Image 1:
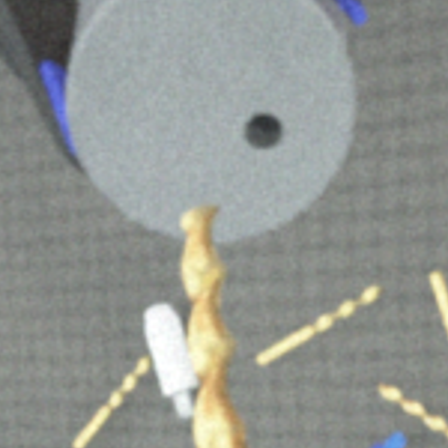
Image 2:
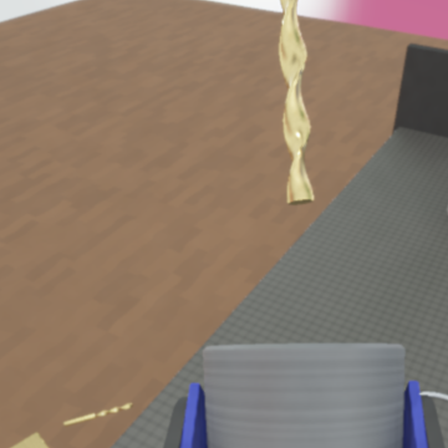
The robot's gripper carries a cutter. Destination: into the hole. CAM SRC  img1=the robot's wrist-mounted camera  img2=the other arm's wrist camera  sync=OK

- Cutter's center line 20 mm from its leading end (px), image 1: [211, 333]
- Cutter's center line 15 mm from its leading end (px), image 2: [296, 110]
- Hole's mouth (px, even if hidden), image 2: [283, 347]
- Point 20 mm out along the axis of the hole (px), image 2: [281, 245]
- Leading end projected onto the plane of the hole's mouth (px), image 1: [199, 102]
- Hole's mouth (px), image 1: [263, 133]

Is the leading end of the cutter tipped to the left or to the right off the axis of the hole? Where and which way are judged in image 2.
Right

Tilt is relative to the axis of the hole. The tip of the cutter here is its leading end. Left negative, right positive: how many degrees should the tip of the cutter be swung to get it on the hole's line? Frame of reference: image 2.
-2°
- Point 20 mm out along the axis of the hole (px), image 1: [271, 221]

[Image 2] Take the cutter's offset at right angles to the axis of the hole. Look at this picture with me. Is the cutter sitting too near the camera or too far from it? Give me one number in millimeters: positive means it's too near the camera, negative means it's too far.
+8.5 mm

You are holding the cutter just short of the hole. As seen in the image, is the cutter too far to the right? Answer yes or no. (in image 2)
Yes
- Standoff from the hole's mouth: 25.0 mm
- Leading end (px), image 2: [300, 202]
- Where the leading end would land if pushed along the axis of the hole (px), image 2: [302, 346]

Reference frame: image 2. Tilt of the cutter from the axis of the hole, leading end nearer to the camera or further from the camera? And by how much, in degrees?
Nearer, 2°
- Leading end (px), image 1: [200, 215]

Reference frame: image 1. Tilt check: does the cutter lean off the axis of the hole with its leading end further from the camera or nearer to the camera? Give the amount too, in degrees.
0°

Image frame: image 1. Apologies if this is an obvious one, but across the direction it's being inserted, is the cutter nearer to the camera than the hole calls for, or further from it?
nearer

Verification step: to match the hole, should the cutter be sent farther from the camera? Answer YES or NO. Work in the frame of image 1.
YES
